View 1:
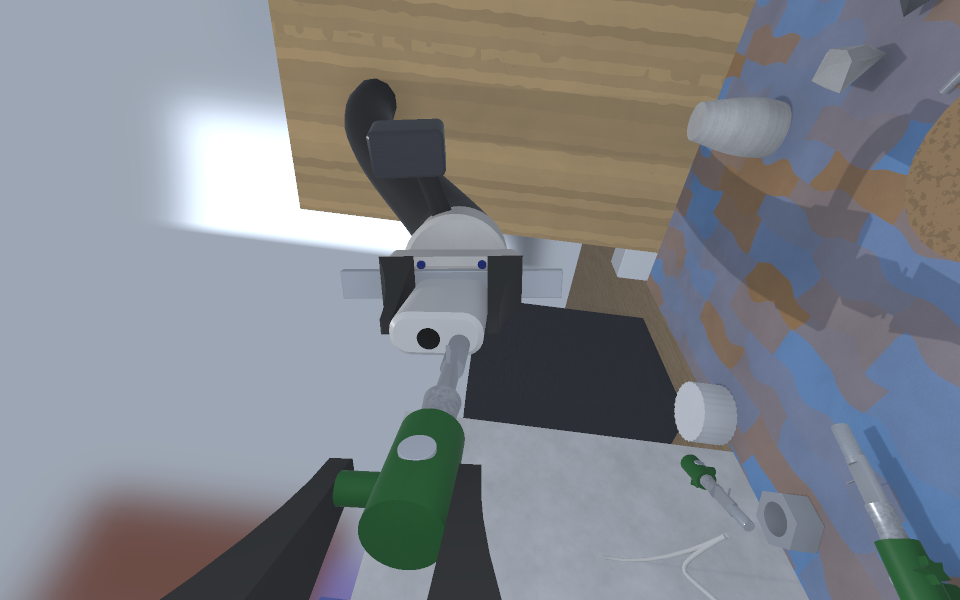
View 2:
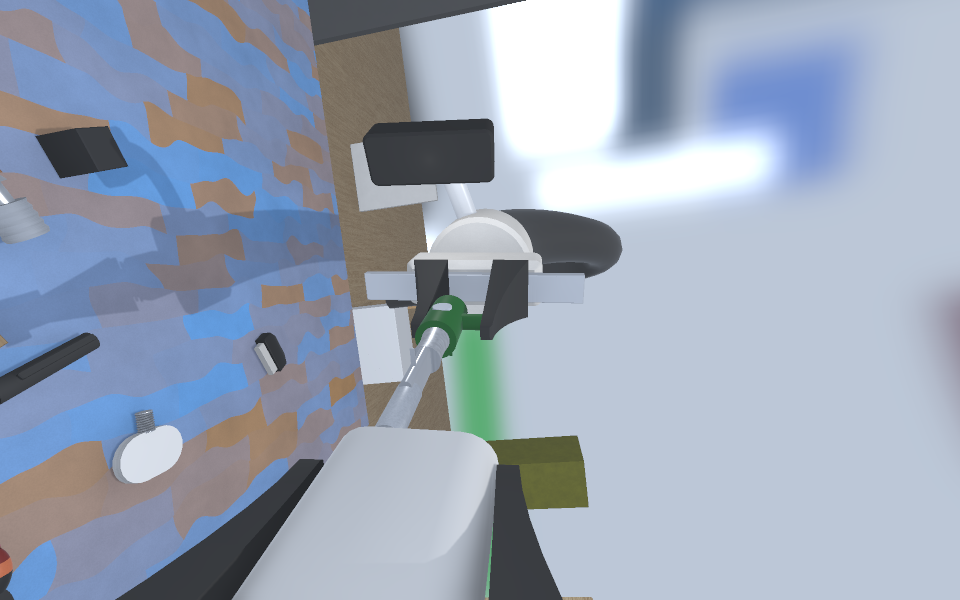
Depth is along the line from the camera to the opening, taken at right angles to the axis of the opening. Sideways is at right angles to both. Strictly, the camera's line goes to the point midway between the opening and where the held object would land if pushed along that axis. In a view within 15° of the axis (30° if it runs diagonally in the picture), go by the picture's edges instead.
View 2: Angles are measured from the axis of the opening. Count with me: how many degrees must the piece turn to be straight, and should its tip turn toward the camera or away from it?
2 degrees, toward the camera.

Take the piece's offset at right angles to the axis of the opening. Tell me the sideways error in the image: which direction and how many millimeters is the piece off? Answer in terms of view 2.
Left, 12.8 mm
